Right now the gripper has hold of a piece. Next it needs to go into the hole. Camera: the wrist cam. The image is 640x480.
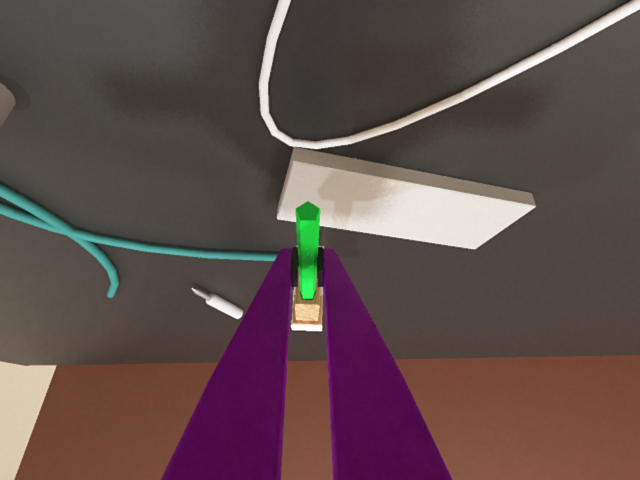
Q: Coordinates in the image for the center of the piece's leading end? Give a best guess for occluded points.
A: (307,292)
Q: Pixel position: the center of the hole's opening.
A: (307,292)
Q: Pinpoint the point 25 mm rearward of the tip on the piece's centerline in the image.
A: (307,274)
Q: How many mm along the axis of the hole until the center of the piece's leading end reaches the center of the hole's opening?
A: 1.1 mm
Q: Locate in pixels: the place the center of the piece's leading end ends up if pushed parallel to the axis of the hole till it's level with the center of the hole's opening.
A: (307,292)
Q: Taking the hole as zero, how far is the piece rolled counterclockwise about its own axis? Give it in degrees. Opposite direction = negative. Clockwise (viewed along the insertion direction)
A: 2
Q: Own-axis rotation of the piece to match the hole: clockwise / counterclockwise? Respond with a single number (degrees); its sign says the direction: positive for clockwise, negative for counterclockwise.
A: 2
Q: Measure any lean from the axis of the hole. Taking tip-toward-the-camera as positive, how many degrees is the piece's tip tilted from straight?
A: -2 degrees
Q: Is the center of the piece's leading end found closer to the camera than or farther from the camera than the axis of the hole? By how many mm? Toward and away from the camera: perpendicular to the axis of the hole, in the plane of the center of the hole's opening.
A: 0.0 mm
